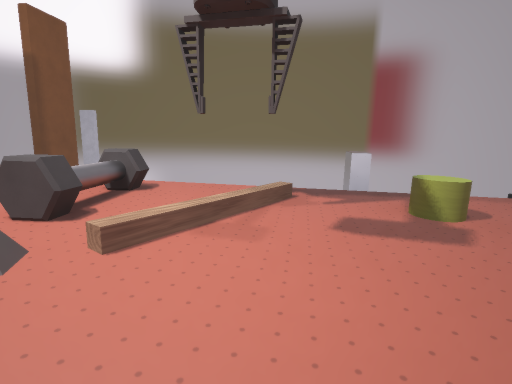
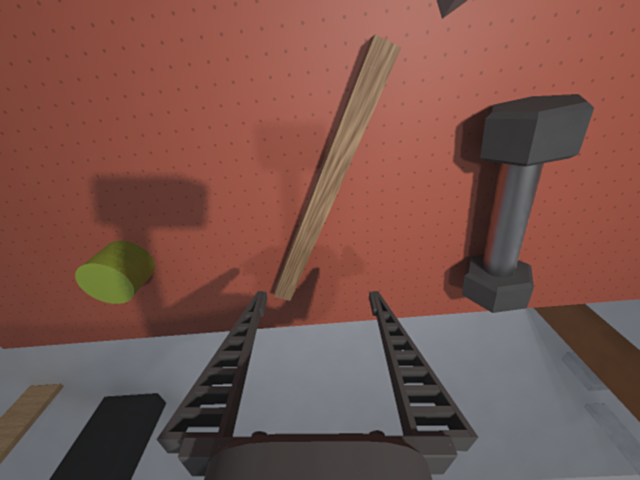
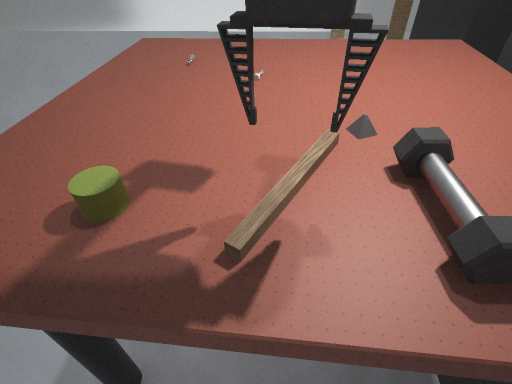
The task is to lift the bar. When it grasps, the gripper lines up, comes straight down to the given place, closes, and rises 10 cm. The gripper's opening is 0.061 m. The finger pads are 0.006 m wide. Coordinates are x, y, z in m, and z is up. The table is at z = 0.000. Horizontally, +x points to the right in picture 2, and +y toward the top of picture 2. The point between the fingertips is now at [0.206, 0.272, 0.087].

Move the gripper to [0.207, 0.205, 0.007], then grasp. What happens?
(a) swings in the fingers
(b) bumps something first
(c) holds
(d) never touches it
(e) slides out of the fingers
b

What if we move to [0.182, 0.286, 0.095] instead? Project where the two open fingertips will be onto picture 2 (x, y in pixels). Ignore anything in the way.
[215, 286] and [328, 286]

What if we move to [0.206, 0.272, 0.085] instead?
[267, 292] and [368, 291]

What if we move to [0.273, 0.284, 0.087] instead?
[381, 278] and [486, 278]

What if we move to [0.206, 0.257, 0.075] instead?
[272, 297] and [363, 297]

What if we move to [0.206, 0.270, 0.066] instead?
[272, 273] and [363, 273]

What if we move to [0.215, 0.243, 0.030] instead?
[292, 271] and [364, 270]

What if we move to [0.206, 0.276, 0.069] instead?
[271, 270] and [364, 270]

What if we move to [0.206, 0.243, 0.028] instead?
[282, 269] and [353, 269]
